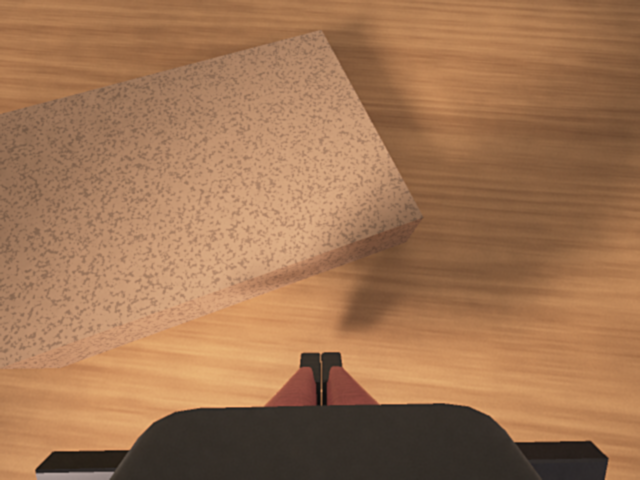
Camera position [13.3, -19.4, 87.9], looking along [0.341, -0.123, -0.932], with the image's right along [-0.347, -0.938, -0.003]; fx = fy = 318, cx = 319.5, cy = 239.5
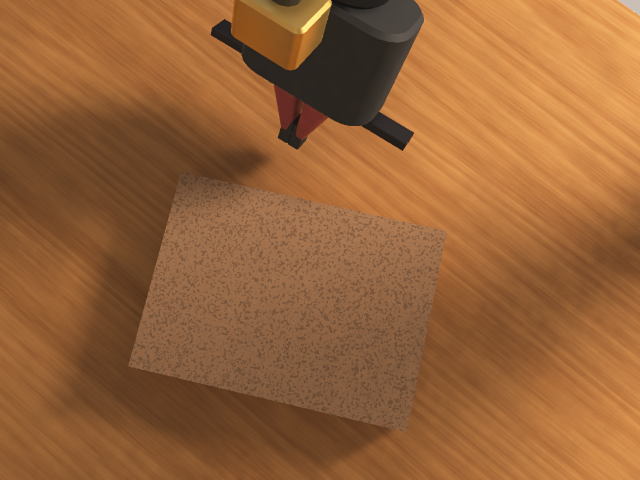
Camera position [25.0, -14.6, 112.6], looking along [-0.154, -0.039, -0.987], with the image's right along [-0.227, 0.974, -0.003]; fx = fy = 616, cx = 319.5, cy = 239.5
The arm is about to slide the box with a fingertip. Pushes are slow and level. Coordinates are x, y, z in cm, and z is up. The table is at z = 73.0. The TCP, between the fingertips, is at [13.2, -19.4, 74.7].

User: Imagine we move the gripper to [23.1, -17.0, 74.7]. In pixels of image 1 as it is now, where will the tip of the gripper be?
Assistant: [203, 176]

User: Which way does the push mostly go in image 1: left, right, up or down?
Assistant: up

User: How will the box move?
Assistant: It slides along with almost no turn.

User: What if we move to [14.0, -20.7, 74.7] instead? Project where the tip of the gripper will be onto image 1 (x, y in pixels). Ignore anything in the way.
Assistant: [345, 334]

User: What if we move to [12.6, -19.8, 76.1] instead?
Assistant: [339, 379]

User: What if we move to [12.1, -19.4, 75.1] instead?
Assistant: [331, 395]
